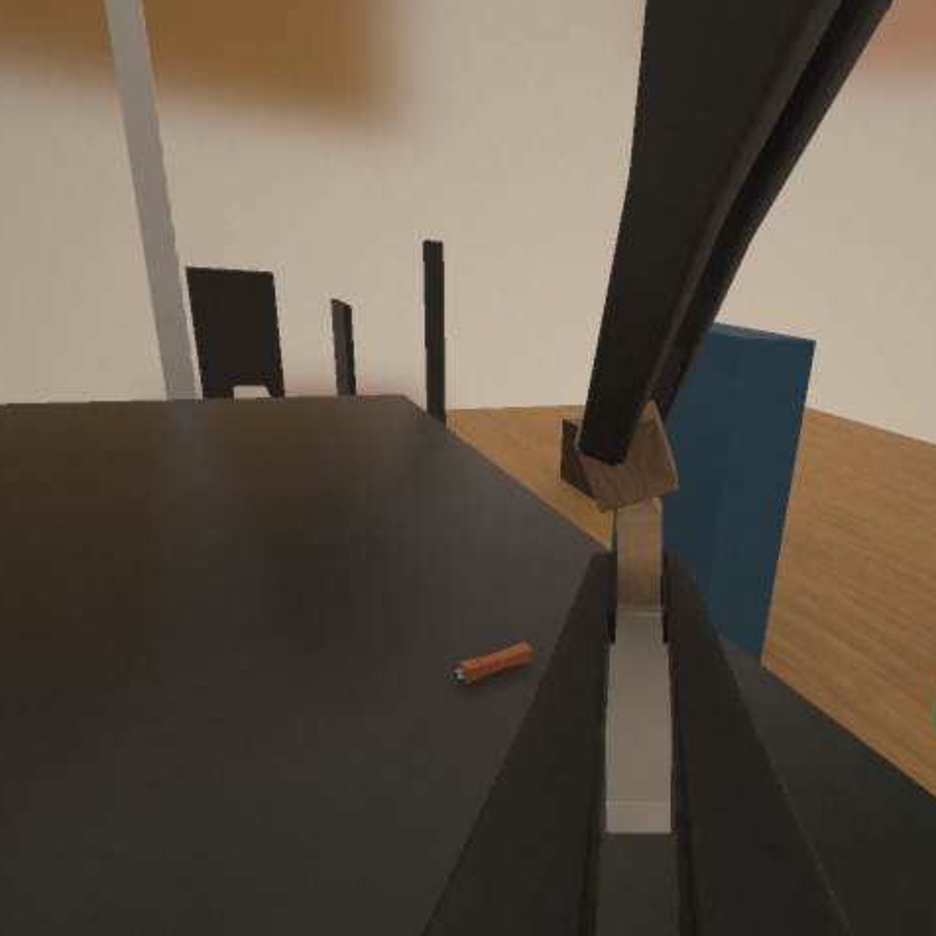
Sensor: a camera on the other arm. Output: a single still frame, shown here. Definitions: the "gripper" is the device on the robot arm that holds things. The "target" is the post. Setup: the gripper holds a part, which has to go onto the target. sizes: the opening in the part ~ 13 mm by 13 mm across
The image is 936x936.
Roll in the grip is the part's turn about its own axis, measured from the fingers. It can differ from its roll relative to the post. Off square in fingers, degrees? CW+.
-15°

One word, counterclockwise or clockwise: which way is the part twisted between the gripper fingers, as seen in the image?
counterclockwise

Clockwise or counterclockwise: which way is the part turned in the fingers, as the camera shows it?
counterclockwise

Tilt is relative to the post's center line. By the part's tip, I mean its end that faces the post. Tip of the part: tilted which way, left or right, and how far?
18° to the right

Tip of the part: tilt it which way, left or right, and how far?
18° to the left

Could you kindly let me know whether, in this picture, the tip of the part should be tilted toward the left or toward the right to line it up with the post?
The tip should be tilted toward the left.
